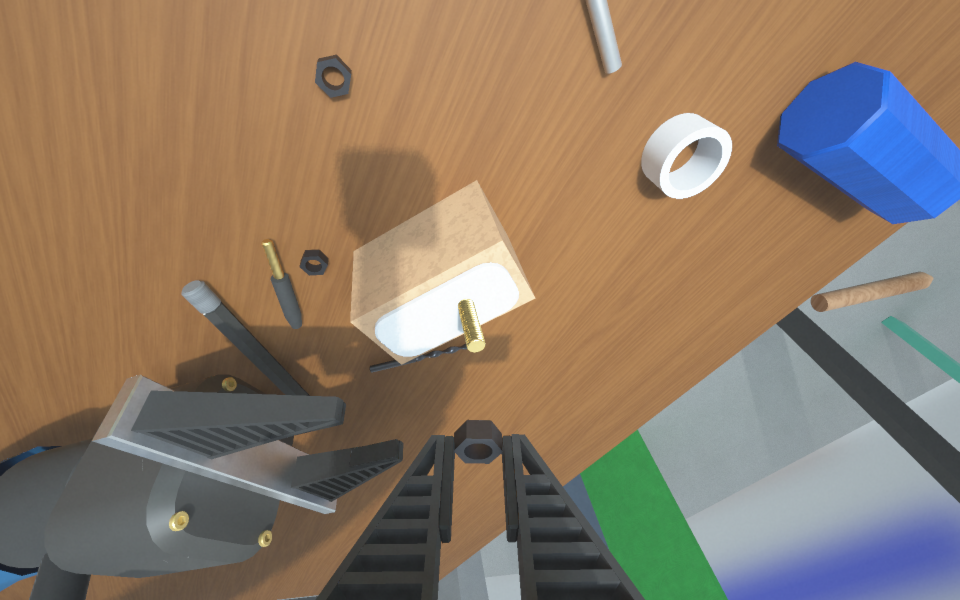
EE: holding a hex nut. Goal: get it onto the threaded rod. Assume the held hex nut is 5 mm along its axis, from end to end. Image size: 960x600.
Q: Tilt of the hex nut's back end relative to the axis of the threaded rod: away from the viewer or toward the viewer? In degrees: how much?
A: 8° toward

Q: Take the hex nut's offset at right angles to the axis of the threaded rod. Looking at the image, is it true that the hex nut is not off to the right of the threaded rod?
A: Yes

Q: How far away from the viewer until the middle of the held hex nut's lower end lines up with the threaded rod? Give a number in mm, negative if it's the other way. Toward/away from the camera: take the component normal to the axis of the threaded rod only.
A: 11

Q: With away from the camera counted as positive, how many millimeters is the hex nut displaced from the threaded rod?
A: -11 mm

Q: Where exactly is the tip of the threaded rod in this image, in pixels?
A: [476, 346]

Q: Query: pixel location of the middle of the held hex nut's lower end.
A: [478, 431]

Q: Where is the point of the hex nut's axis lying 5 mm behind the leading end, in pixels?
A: [478, 451]

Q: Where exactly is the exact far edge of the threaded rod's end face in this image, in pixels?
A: [477, 352]

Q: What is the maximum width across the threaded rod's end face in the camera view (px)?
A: 19

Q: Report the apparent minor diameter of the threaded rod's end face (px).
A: 12

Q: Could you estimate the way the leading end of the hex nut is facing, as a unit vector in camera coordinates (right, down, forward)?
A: [-0.01, -0.61, 0.79]

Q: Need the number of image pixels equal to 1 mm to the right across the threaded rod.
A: 3.2

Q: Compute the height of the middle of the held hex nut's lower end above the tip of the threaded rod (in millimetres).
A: 34

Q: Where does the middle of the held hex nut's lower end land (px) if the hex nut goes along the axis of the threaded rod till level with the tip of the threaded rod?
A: [455, 327]

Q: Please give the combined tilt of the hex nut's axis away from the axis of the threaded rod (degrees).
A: 13
